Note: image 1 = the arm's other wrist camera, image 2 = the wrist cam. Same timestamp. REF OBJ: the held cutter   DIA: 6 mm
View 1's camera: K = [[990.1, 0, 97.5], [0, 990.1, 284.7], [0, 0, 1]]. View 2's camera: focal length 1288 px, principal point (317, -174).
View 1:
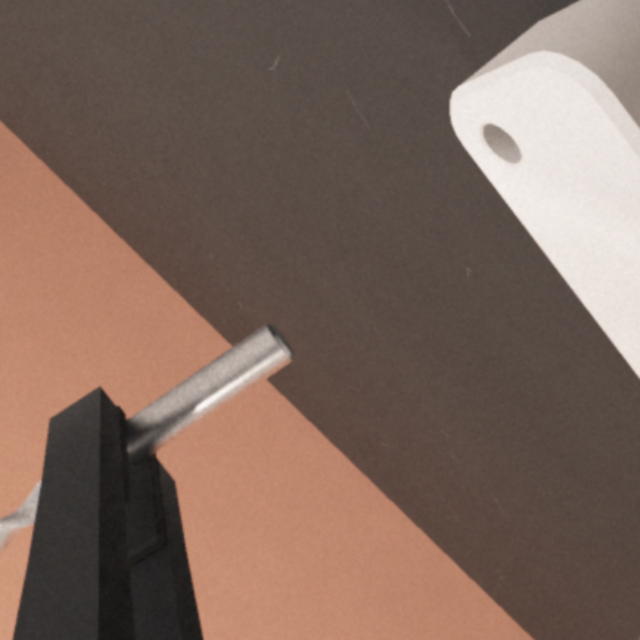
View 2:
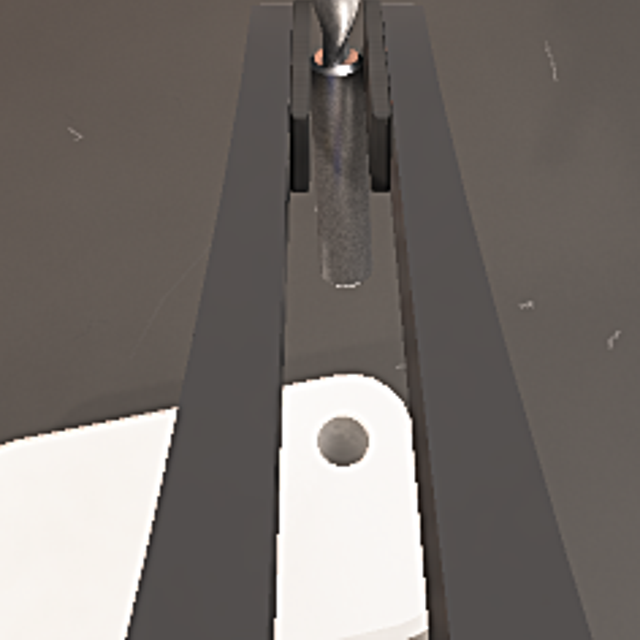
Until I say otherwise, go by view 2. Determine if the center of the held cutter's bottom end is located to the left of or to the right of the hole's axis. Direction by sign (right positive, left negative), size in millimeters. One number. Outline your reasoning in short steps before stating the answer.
Leading end at (346, 273), hole at (343, 439)
Gap along the axis ≈ 41.8 mm
Pushed straight in, it lands at (342, 464)
Its miss has a component of 0.3 px left
Scale that way ≈ 7.52 px/mm
Offset = 0.3 / 7.52 = 0.0 mm
Answer: 0.0
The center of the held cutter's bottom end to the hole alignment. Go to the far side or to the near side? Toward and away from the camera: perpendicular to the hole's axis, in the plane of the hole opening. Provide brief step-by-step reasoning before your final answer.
View 2: leading end at (346, 273), hole at (343, 439)
View 1: leading end at (283, 339), hole at (500, 145)
Let g be the gap along the axis, d the offset away from view 2's camera, and s the offset to the right in view 2
s ≈ 0.0 mm
In view 2 it looks 16.9 mm out along the axis: 0.48 g + 0.88 d = 16.9
In view 1 it looks 35.7 mm out along the axis: 0.89 g + 0.41 d - 0.2 s = 35.7
Solving: g = 41.8 mm, d = -3.6 mm
Answer: far side
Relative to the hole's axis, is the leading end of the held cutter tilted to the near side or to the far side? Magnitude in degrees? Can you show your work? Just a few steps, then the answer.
If it were straight, the held cutter would be seen about 35° from end-on
It's seen about 54° from end-on
Its tail end leans 54 - 35 = 19° to the far side, so its leading end points to the near side
Answer: 19° to the near side
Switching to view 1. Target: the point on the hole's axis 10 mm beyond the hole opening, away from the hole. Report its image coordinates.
(446, 189)
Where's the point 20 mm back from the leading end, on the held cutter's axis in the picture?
(162, 421)
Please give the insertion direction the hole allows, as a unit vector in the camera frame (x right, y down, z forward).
[0.78, -0.62, 0.10]
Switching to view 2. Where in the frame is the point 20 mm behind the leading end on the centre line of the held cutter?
(338, 115)
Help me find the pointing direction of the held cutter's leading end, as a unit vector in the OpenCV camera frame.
[0.05, 0.96, 0.29]
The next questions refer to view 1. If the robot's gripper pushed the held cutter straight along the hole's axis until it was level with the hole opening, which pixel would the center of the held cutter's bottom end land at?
(516, 146)
